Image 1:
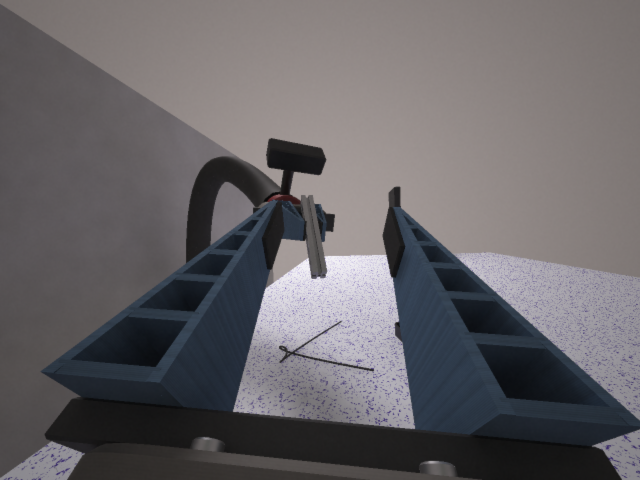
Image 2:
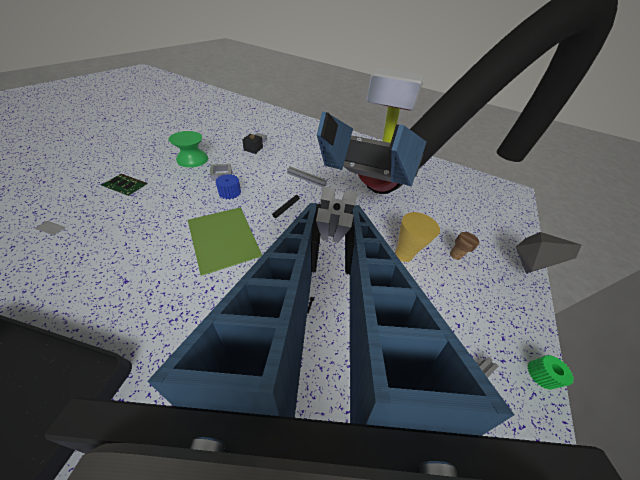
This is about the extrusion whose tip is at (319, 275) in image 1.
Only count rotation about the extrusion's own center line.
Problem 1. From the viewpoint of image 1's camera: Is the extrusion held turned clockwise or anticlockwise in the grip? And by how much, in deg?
Anticlockwise, 7.4 degrees
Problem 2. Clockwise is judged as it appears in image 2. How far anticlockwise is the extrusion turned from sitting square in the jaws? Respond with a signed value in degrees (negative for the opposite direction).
-7.4
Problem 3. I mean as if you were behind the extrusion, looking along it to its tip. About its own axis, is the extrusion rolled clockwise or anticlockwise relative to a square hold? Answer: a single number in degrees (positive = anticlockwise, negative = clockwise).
-7.4
